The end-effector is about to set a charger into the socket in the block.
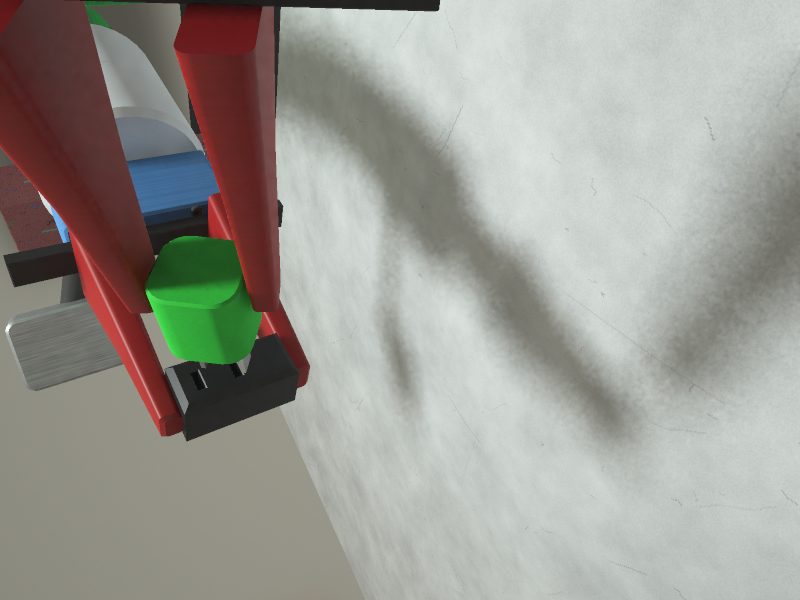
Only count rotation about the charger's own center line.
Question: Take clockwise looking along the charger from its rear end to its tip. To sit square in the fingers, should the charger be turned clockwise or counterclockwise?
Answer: Counterclockwise
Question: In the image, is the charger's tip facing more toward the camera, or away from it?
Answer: Away
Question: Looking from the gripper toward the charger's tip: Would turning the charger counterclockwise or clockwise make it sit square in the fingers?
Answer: Counterclockwise
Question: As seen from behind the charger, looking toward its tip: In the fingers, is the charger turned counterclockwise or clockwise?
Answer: Clockwise
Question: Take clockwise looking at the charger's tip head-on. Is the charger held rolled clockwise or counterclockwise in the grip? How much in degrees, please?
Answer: 9 deg counterclockwise
